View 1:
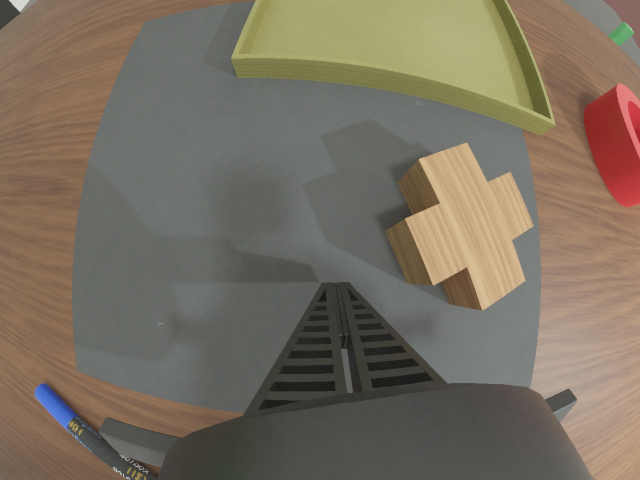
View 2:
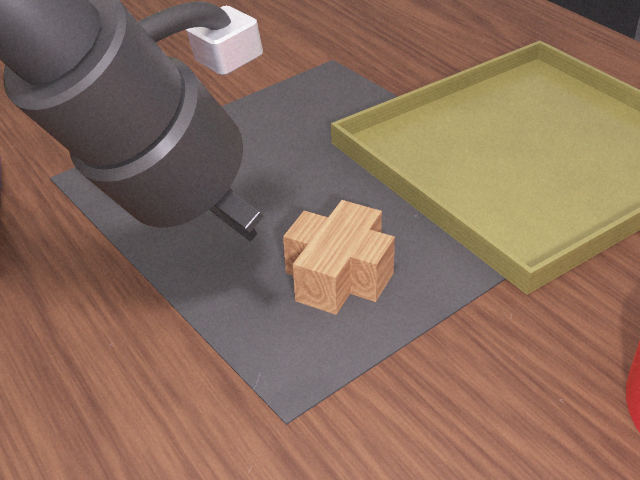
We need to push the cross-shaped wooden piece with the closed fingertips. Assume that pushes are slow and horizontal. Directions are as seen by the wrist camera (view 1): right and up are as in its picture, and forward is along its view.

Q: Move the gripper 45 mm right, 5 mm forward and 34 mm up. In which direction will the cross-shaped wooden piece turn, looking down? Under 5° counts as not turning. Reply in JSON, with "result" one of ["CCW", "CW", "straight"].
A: {"result": "CW"}

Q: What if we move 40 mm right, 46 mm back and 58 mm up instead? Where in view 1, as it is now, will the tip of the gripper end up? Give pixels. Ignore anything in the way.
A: [464, 130]

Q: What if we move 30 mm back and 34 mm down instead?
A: [338, 389]
